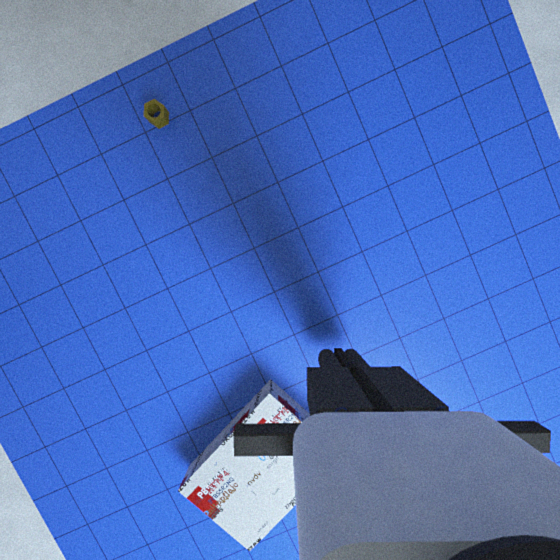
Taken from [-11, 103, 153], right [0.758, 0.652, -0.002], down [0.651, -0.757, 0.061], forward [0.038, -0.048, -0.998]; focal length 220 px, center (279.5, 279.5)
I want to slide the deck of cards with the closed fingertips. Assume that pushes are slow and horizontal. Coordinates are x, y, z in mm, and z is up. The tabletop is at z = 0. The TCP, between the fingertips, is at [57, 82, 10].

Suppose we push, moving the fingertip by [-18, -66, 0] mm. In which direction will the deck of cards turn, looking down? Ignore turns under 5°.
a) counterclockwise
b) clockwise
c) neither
a
